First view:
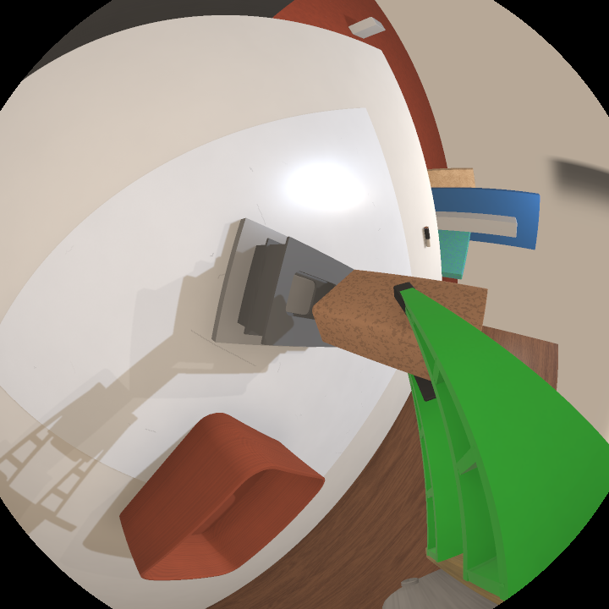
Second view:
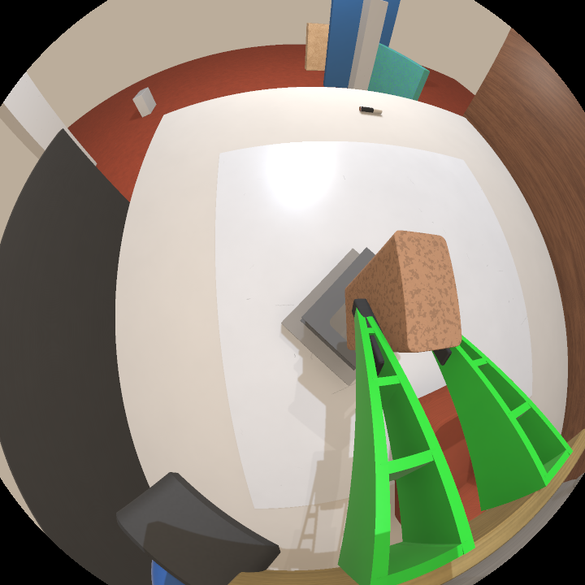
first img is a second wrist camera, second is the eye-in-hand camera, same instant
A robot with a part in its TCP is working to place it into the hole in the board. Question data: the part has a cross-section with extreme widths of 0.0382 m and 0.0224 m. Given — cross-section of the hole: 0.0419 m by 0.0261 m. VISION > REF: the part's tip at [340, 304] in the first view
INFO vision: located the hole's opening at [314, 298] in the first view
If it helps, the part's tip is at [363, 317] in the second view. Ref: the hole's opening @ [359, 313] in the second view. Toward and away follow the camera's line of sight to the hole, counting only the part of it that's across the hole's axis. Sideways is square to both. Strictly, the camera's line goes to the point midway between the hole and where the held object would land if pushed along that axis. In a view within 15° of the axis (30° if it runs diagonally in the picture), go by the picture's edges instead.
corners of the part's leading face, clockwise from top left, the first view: [310, 308], [355, 267], [363, 301], [323, 344]
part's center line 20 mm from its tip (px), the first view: [374, 312]
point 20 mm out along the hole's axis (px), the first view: [339, 304]
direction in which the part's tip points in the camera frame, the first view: [-0.68, -0.18, 0.71]
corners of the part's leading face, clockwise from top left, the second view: [344, 286], [378, 286], [382, 348], [346, 350]
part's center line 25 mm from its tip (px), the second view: [380, 310]
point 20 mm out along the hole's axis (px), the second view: [368, 308]
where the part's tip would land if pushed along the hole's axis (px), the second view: [351, 322]
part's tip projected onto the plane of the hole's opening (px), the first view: [304, 296]
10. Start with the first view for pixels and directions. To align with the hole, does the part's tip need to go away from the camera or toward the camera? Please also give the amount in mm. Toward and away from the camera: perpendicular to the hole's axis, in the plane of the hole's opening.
8.5 mm away
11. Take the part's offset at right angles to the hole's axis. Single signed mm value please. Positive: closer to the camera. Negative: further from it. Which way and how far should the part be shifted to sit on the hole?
-8.5
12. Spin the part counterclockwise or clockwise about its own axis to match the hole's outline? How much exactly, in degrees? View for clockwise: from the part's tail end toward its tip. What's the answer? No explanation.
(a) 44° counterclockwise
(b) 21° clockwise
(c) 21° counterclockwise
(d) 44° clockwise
d
